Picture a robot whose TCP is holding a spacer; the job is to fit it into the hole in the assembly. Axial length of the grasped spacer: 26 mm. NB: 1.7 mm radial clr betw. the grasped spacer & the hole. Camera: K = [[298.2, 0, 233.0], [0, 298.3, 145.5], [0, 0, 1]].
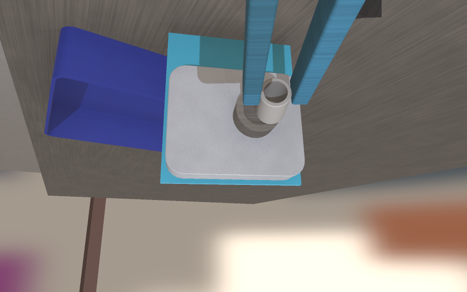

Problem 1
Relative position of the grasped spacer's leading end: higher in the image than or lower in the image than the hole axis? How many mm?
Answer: Lower, 4.9 mm

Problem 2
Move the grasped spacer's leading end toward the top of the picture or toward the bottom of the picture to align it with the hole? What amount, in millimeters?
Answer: Up, 4.9 mm

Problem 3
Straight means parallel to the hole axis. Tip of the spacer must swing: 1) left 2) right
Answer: 1

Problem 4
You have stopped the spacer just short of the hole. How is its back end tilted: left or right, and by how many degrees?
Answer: Left, 11°

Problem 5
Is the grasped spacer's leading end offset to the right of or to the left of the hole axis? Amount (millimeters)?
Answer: Right, 4.0 mm

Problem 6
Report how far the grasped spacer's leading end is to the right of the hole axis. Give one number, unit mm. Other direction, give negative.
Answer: 4.0
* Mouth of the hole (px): (258,110)
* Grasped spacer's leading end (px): (270,110)
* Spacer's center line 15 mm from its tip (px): (273,100)
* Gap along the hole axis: 10.8 mm
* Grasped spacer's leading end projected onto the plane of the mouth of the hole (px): (265,117)
